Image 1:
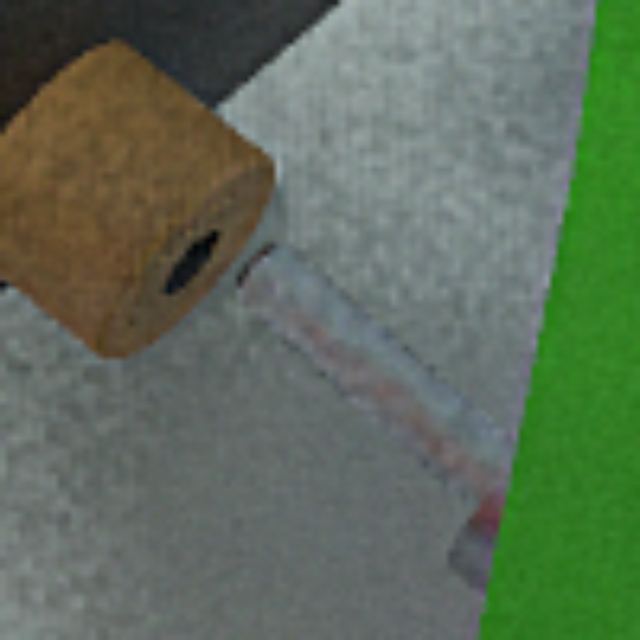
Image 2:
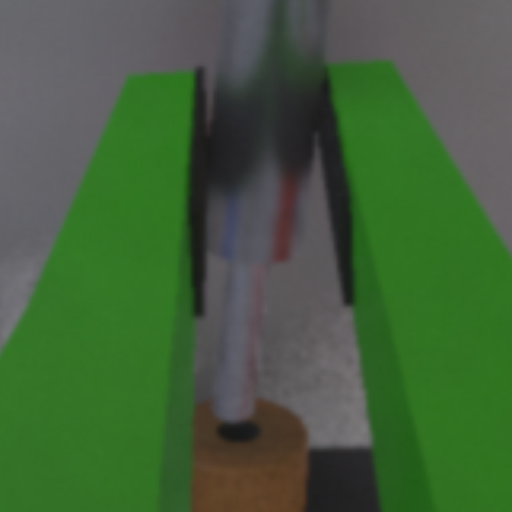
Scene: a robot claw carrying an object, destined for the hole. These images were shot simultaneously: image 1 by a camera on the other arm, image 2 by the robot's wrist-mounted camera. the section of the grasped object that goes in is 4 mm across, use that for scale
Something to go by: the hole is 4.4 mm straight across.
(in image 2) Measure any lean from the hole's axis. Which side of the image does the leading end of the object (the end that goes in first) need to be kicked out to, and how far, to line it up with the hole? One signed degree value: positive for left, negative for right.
-3°

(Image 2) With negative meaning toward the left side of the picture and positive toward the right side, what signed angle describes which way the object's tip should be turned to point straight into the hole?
+3°

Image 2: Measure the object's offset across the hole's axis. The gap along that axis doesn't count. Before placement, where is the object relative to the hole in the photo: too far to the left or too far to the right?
It's too far to the left.

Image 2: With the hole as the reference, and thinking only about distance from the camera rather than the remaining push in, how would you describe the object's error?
Closer to the camera than the target
